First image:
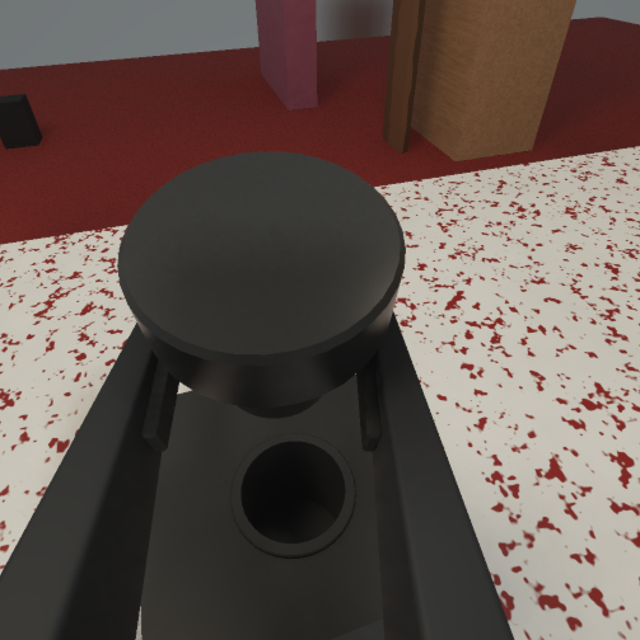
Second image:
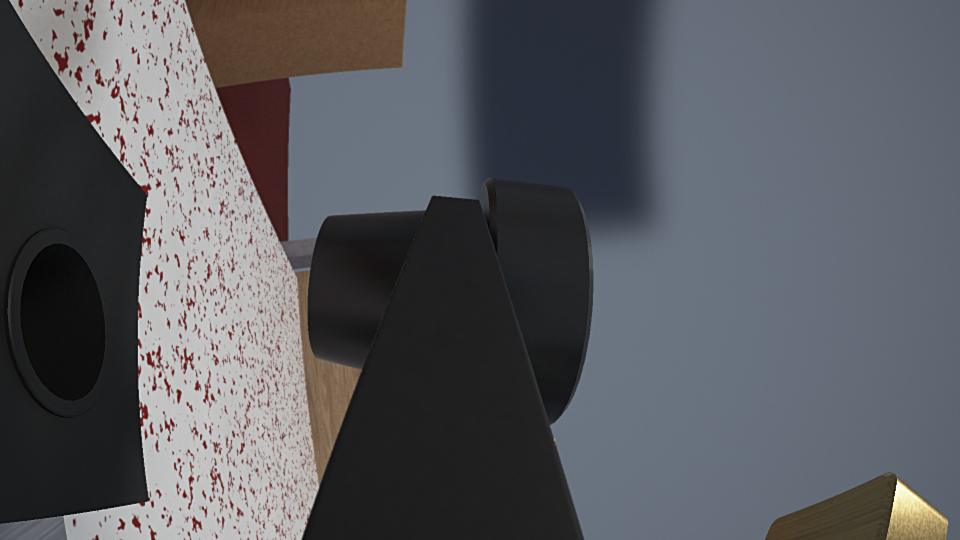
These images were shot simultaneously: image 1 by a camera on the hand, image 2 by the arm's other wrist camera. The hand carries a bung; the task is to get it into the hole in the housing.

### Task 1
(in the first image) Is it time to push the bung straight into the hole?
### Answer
No. Swing the bung's rear end 13° farther from the camera, pivoting on its leading end. Shift the bung 1.3 mm right. Then guide it straight in.
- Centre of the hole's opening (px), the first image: (293, 487)
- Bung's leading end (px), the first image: (276, 363)
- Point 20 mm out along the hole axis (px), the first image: (289, 452)
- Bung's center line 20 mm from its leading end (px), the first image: (271, 314)
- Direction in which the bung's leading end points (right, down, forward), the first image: [0.00, 0.61, 0.79]
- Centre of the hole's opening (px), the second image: (67, 321)
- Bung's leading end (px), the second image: (325, 287)
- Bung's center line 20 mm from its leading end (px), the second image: (434, 296)
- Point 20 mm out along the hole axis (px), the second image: (144, 313)
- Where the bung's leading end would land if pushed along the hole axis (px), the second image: (64, 317)
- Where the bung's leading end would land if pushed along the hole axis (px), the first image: (288, 487)
